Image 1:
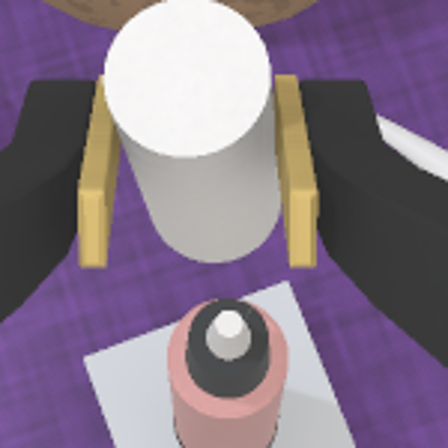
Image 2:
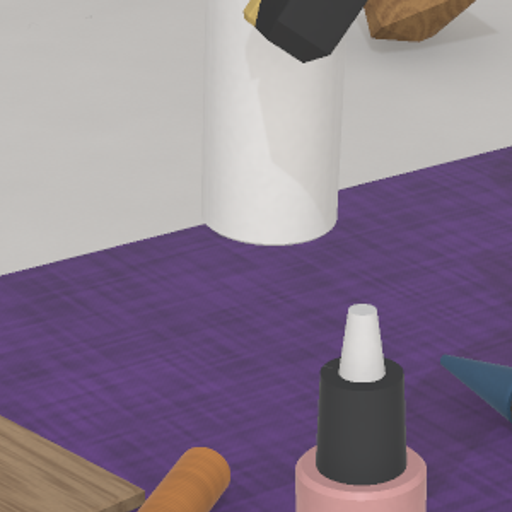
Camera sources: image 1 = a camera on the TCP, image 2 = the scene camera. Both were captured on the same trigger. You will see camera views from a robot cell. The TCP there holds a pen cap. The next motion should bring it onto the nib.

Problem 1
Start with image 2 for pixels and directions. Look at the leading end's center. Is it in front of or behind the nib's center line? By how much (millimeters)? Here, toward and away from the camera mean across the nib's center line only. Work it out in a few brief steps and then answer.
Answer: Image 2: leading end at (268, 217), nib at (362, 309)
Image 1: leading end at (215, 198), nib at (229, 323)
Let g be the gap along the axis, d the offset away from image 2's camera, and s the offset to the right in image 2
s ≈ -9.1 mm
In image 2 it looks 8.6 mm out along the axis: 0.91 g + 0.41 d + 0.01 s = 8.6
In image 1 it looks -1.8 mm across the axis (right is positive): 0.97 d - 0.25 s = -1.8
Solving: g = 11.4 mm, d = -4.2 mm
Final answer: 4.2 mm in front
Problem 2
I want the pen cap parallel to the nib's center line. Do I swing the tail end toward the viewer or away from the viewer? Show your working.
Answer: If it were straight, the pen cap would be seen about 68° from end-on
It's seen about 65° from end-on
Its tail end leans 68 - 65 = 3° toward the viewer, so its leading end points away from the viewer
Final answer: Away
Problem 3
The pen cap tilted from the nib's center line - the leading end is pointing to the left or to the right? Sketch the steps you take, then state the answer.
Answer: Leading end at (268, 217)
10 mm back along its center line: (272, 119)
If it were straight, that would be at (267, 117)
The difference has a component of 4.9 px to the right
At about 10.8 px/mm, that's 4.9 / 10.8 = 0.5 mm
Its tail end leans asin(0.5 / 10) = 3° that way, so its leading end points to the left
Final answer: Left
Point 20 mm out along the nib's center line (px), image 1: (230, 276)
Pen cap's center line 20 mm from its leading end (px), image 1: (201, 140)
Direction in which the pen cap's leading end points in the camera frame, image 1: [0.07, 0.28, 0.96]
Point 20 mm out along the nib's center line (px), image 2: (364, 118)
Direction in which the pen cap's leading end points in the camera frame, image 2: [-0.08, 0.87, 0.49]
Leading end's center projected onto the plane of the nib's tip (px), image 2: (270, 327)
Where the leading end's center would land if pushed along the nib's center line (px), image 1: (215, 229)
